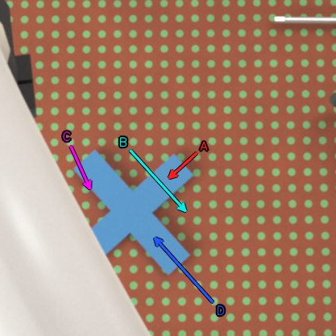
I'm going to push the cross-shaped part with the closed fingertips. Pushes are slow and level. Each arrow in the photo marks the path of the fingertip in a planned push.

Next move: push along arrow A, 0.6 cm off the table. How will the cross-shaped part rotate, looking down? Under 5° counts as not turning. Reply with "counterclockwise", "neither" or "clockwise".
neither
